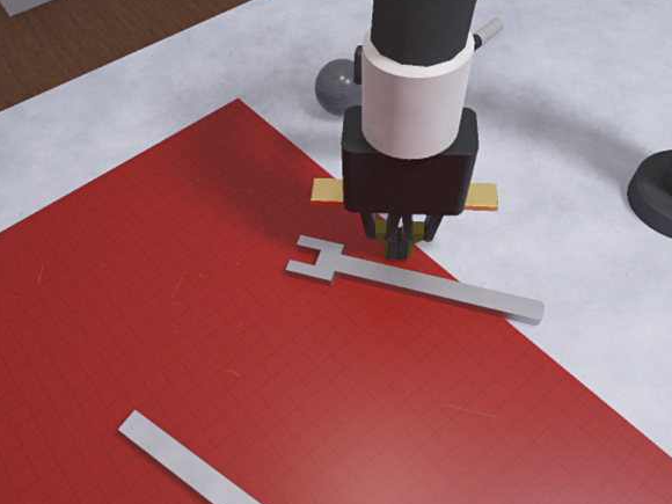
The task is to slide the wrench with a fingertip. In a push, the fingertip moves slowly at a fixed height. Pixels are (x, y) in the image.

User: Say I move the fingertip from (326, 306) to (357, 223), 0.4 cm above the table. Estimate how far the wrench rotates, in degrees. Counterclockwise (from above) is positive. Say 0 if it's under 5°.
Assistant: -36
